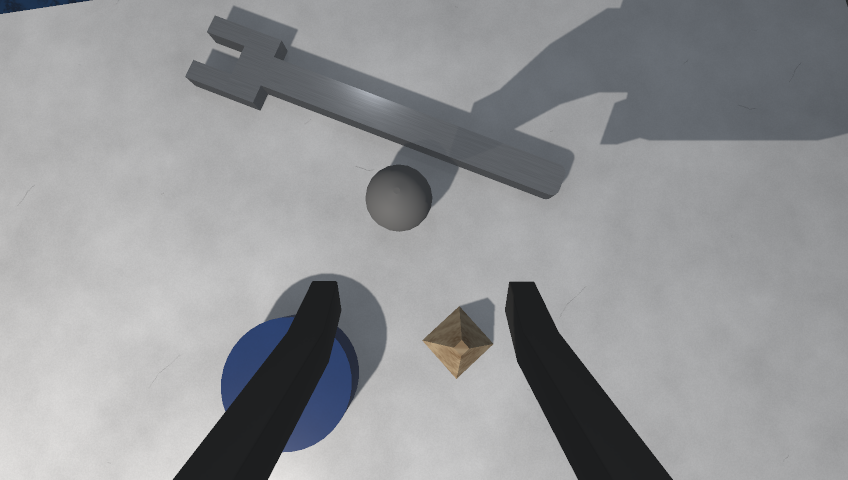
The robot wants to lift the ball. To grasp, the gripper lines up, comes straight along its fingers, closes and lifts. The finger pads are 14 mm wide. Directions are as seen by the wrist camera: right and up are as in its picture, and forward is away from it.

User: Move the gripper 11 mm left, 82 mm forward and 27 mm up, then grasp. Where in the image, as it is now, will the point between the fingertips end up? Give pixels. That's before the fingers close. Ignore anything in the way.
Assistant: (403, 228)

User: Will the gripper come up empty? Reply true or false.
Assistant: true

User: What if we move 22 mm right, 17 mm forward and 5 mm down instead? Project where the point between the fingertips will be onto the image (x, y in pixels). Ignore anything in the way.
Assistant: (477, 302)

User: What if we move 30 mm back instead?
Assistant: (422, 311)
